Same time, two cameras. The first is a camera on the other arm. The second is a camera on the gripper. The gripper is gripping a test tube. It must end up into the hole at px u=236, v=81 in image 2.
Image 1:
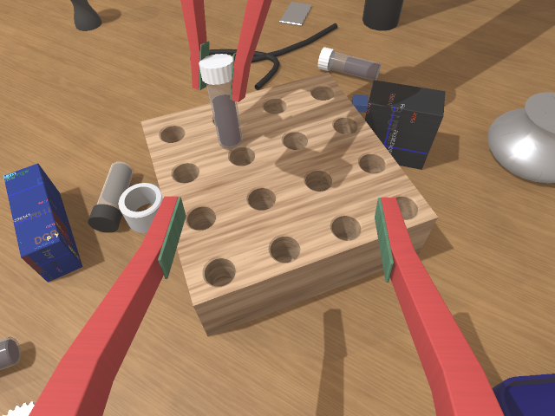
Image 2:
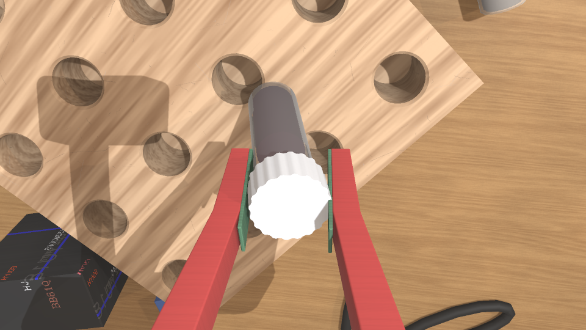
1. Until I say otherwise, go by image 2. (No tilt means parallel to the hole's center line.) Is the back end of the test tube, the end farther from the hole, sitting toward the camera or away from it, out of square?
Away from it
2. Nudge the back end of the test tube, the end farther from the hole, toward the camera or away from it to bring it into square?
Toward the camera
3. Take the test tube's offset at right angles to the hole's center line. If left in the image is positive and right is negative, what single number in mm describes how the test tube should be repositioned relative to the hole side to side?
+15.9 mm
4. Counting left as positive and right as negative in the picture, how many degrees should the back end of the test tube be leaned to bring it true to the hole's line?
10°
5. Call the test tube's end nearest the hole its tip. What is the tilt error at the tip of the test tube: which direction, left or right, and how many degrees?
Left, 10°
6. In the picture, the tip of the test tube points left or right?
left
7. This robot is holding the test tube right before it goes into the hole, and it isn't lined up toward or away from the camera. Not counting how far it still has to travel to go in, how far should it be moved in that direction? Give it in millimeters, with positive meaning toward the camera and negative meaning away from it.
+3.5 mm
